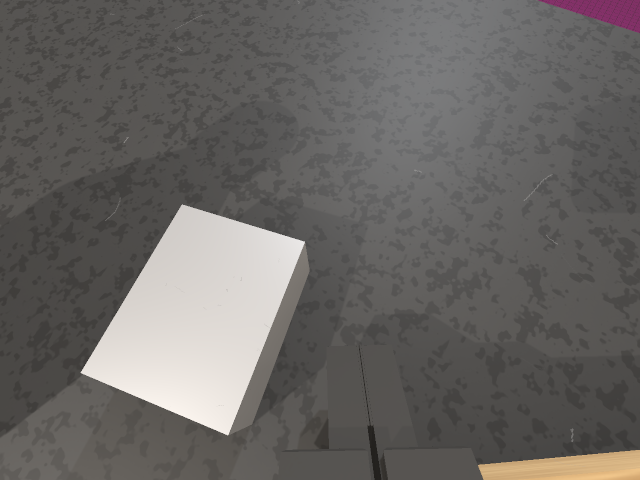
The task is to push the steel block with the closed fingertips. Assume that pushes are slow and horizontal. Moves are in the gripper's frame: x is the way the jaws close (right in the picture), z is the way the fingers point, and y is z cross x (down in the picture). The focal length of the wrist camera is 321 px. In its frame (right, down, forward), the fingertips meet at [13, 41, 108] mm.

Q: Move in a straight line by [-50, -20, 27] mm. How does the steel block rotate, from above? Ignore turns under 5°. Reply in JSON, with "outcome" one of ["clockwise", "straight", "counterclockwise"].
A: {"outcome": "counterclockwise"}
